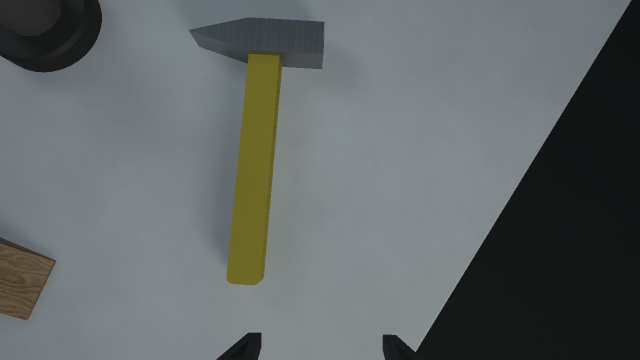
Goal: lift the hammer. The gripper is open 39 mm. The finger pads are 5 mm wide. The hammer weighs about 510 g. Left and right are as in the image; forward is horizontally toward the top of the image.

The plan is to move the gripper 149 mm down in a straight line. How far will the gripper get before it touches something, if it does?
All the way
